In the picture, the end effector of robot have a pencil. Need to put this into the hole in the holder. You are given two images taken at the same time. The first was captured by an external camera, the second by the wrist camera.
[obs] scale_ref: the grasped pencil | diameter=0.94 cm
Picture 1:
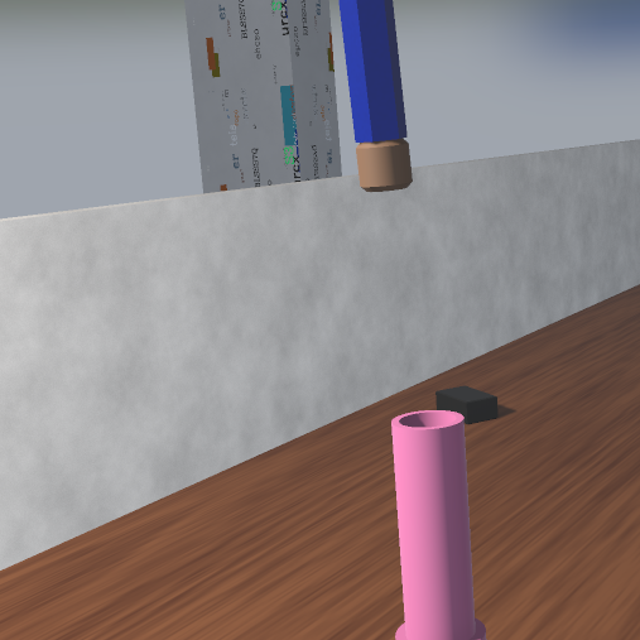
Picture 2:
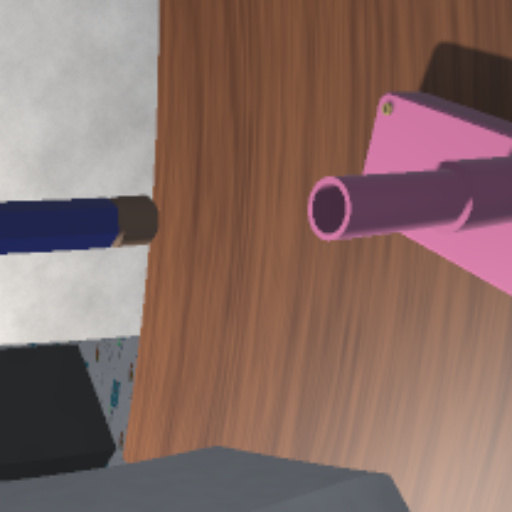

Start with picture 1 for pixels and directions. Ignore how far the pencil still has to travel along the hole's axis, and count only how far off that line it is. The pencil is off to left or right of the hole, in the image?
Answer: Left

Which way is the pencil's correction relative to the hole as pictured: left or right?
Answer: Right

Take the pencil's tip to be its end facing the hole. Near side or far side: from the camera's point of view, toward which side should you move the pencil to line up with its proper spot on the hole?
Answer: Near side

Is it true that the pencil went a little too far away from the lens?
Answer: Yes

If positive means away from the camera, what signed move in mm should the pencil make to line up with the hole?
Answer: -2.0 mm

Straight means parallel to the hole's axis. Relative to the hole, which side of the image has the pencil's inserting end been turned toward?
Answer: Right

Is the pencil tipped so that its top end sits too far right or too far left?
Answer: left

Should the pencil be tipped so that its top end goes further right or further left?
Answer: right
